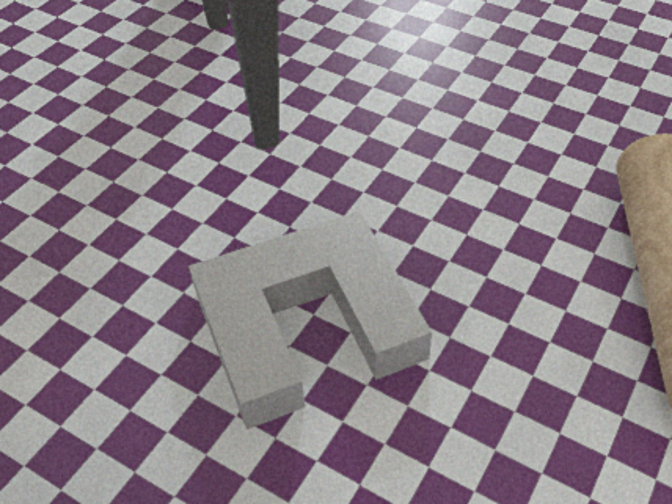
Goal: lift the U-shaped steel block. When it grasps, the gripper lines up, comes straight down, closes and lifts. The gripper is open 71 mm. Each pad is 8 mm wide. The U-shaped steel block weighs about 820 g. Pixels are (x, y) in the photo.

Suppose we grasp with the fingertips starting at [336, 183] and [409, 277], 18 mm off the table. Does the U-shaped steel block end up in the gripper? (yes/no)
no
